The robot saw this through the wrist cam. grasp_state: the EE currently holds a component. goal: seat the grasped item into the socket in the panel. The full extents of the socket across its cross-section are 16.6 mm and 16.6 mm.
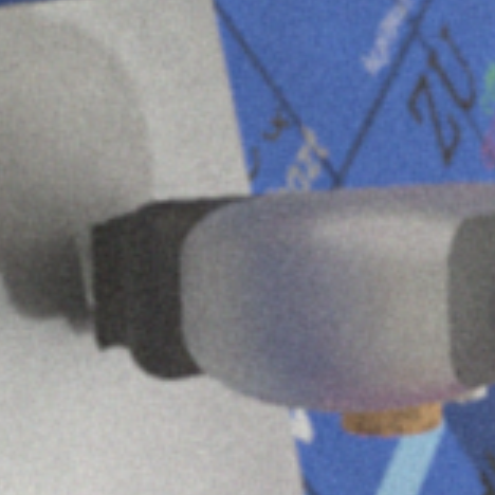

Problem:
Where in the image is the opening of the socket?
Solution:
(129,276)

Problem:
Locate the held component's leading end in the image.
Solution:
(134,279)

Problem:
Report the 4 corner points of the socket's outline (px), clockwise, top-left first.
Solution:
(74,230), (157,202), (180,318), (99,353)

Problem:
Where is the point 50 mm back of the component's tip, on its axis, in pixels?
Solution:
(458,290)

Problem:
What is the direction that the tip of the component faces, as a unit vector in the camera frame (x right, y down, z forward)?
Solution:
[-0.60, 0.03, 0.80]

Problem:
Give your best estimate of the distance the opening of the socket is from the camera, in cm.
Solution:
16.7 cm

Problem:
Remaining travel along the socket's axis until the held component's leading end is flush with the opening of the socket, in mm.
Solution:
3 mm

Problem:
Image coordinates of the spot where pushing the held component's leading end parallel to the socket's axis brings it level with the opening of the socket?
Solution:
(119,280)

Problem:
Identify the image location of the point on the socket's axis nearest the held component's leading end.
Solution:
(145,275)

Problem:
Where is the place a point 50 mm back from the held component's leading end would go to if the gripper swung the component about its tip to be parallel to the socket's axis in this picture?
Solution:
(472,262)

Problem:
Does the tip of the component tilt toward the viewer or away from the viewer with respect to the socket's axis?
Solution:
away

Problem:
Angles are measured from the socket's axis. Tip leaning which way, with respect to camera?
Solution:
Away from the camera.

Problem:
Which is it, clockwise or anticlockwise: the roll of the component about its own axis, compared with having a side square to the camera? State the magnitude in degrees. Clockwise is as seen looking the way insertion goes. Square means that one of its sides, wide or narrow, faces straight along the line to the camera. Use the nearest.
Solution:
anticlockwise, 6.4°

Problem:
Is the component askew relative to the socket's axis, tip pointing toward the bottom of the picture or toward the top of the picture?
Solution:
up

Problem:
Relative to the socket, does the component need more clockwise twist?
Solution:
No.

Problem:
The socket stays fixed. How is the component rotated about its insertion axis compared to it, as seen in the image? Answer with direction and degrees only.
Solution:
clockwise 9.9 degrees

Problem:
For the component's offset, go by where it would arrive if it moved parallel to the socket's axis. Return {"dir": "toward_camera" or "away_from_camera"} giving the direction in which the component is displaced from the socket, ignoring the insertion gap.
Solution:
{"dir": "toward_camera"}

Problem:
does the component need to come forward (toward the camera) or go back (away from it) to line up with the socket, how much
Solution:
back, 2 mm
